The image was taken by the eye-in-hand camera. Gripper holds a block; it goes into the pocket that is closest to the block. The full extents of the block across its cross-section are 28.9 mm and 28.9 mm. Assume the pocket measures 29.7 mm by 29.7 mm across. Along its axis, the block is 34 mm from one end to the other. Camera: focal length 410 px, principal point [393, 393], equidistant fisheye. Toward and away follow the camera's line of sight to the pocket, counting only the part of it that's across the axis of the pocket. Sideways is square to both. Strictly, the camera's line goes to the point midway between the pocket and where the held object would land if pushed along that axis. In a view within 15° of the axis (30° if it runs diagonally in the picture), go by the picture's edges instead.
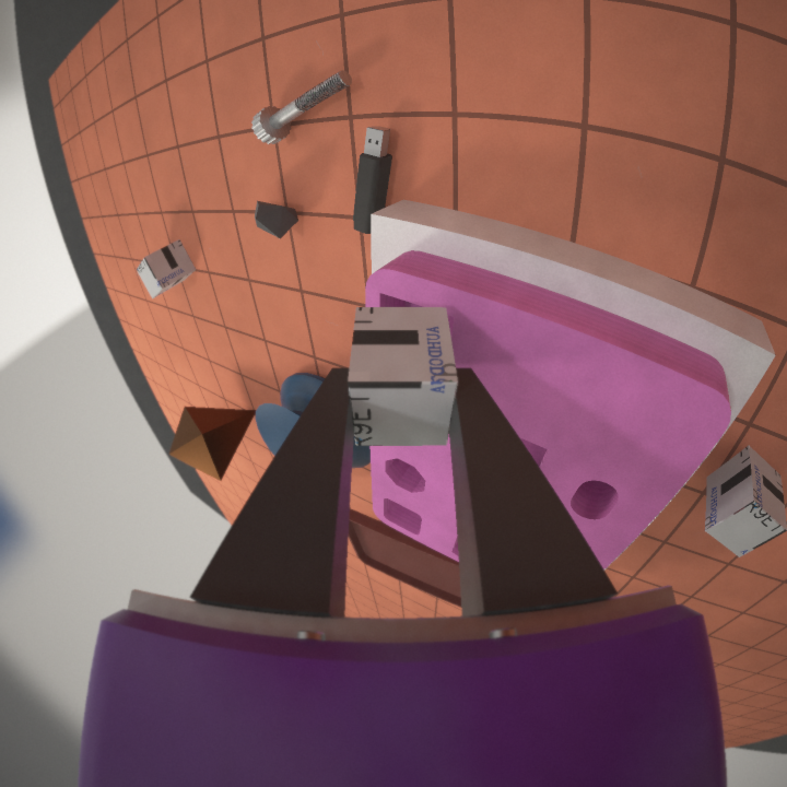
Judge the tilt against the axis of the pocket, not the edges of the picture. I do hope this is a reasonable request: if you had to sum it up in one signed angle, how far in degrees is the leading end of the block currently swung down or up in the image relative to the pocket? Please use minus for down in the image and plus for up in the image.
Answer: +29°
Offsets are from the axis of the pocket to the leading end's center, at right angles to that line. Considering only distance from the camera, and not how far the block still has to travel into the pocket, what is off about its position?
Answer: It is too close to the camera
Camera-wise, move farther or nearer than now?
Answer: Farther
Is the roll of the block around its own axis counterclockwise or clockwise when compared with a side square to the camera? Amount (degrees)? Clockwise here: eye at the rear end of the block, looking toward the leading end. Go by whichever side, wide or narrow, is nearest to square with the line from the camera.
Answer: 2° clockwise
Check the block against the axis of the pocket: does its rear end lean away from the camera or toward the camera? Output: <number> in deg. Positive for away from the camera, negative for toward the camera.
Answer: -15
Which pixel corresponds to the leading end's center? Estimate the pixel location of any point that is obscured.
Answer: [400, 340]
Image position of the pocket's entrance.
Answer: [413, 338]
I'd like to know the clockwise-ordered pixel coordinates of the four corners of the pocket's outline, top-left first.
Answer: [379, 292], [454, 317], [445, 382], [380, 356]
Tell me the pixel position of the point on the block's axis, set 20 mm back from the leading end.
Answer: [401, 382]
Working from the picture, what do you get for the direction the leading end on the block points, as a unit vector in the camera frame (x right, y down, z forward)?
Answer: [0.00, -0.74, 0.67]
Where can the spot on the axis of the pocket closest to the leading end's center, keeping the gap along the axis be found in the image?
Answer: [399, 352]
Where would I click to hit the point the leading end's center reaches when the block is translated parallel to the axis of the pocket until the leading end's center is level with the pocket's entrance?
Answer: [415, 326]
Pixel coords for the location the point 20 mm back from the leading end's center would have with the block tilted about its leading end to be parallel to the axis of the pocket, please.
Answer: [368, 371]
